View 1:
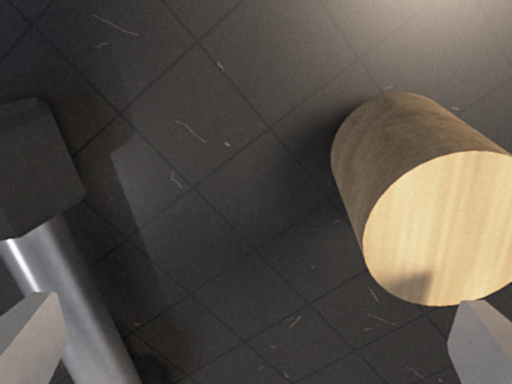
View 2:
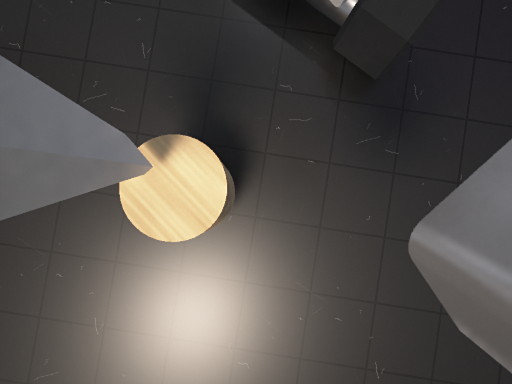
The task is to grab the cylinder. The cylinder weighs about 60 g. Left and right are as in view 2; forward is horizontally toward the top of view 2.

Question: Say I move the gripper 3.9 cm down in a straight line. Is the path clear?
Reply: No
